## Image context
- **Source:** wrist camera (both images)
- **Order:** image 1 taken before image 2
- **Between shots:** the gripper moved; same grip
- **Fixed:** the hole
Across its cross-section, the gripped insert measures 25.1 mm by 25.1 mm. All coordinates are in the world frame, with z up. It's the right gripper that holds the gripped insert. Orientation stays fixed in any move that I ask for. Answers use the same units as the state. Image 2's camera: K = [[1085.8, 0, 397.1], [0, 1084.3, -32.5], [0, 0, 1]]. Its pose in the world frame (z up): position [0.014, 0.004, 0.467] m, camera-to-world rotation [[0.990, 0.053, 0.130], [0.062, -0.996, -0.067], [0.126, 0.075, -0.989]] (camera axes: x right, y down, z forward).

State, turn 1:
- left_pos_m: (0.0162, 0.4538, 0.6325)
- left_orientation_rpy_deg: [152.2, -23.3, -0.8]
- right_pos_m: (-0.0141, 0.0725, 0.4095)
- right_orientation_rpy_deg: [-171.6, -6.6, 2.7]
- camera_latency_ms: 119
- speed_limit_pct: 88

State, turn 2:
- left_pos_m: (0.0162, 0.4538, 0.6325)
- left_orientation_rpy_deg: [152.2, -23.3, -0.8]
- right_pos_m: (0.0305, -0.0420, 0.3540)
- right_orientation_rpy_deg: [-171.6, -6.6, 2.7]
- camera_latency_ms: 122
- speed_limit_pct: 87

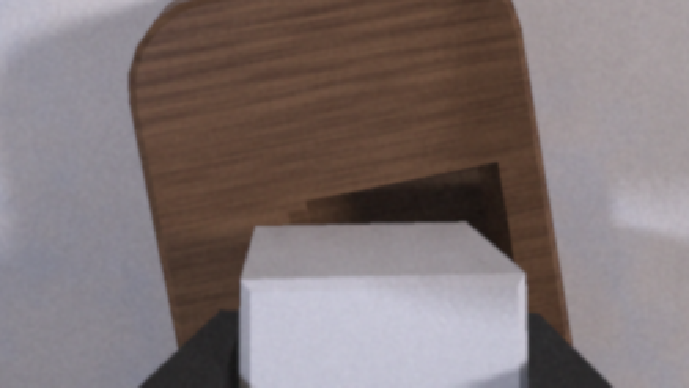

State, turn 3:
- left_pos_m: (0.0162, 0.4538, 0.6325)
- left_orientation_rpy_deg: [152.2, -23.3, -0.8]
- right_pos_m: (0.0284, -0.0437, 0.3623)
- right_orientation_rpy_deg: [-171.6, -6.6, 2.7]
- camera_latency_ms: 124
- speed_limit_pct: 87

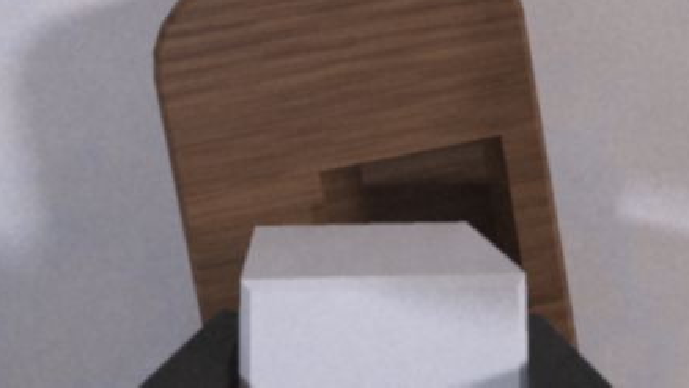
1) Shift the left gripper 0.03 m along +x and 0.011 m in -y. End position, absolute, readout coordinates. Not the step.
(0.0462, 0.4428, 0.6325)

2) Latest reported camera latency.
124 ms
